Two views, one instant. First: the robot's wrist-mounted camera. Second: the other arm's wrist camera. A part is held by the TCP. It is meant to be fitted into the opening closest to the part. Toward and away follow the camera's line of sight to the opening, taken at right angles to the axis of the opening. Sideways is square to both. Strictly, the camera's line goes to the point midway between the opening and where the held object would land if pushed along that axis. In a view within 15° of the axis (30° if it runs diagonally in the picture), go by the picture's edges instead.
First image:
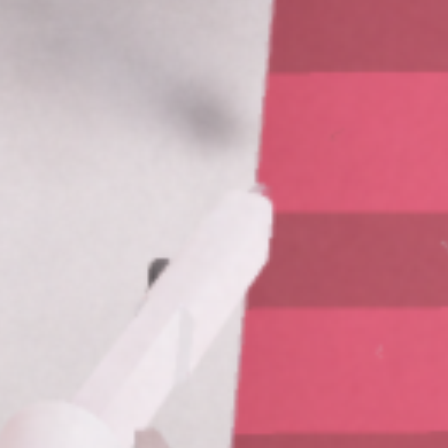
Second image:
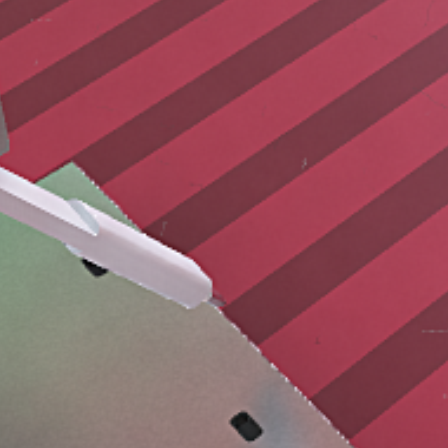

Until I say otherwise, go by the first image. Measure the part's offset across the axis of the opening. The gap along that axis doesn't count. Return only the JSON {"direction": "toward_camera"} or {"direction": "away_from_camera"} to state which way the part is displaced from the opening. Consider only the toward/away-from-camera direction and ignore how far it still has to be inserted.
{"direction": "toward_camera"}

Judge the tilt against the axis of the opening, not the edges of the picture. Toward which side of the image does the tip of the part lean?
Right

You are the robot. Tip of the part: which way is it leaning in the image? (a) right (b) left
a

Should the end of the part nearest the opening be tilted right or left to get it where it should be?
left

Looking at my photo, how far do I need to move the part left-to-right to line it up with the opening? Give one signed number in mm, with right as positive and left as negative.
-14.5 mm
